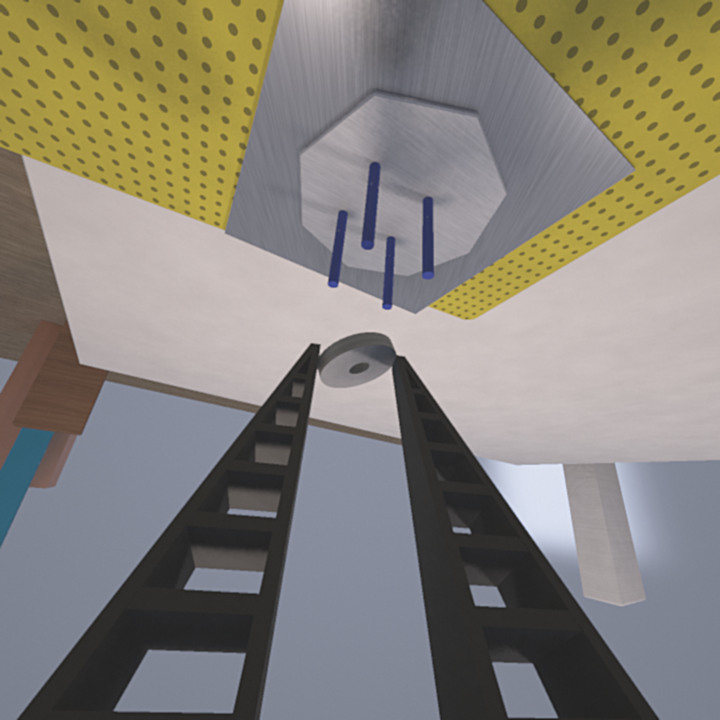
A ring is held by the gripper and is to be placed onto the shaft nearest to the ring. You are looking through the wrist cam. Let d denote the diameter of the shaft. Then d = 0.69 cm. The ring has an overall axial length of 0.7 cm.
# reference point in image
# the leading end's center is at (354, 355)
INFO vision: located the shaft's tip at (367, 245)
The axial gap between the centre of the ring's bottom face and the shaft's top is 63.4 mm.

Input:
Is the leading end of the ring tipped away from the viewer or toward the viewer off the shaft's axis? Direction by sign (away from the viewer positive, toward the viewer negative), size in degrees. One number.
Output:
7.2
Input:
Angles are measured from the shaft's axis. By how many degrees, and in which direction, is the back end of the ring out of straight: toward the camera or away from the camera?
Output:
7.2°, toward the camera
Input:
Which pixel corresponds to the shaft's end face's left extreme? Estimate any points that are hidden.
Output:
(360, 244)
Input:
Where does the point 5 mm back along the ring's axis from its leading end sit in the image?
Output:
(358, 365)
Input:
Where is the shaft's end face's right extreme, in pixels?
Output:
(374, 246)
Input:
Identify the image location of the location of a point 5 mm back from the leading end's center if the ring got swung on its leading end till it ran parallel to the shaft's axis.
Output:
(353, 366)
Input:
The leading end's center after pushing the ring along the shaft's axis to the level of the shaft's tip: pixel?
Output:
(365, 243)
